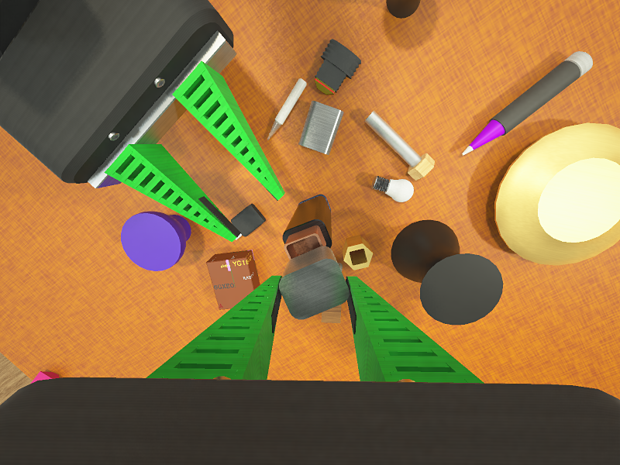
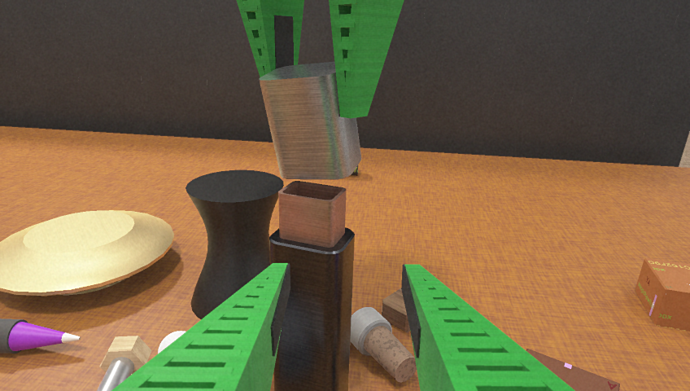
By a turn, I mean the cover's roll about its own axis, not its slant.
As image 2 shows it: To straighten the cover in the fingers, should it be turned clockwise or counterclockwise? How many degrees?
24° clockwise
